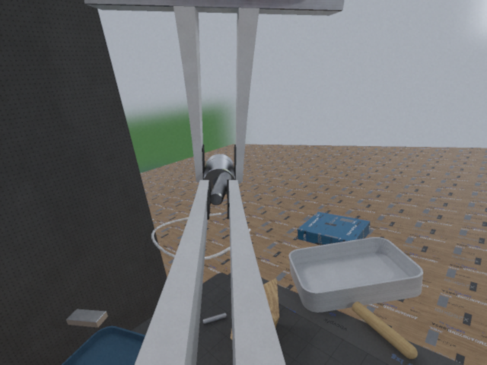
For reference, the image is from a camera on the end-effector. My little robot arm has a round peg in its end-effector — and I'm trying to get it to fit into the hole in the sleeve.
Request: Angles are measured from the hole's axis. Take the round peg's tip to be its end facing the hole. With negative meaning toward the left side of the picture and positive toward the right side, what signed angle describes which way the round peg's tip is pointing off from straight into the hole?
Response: +9°
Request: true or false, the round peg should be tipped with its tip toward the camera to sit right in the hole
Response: true
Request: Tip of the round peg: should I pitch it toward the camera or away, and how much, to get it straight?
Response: Toward, 8°
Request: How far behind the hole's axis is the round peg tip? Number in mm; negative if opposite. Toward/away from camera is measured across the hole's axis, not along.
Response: -7.6
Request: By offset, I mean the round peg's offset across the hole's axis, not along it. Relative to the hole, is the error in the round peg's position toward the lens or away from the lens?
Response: Toward the lens
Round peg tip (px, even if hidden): [225, 177]
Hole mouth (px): [219, 182]
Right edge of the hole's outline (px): [225, 182]
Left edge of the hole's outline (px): [212, 182]
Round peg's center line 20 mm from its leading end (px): [220, 189]
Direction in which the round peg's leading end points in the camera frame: [0.10, -0.35, 0.93]
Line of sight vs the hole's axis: 28°
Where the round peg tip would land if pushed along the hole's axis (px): [225, 172]
